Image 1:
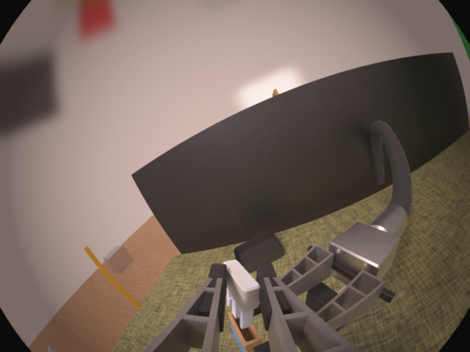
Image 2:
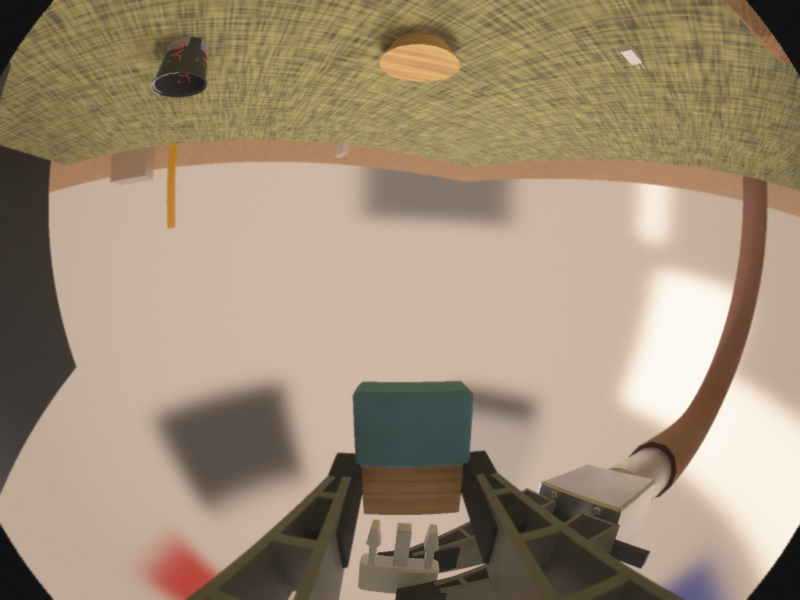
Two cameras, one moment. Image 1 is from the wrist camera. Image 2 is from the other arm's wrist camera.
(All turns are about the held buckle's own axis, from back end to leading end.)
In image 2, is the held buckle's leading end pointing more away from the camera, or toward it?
Toward

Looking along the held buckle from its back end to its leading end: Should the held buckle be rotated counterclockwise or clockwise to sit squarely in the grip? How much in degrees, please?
22° clockwise

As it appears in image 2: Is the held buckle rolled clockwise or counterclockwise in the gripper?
Clockwise

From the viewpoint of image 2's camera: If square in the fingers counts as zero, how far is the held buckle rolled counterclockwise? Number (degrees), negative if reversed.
-22
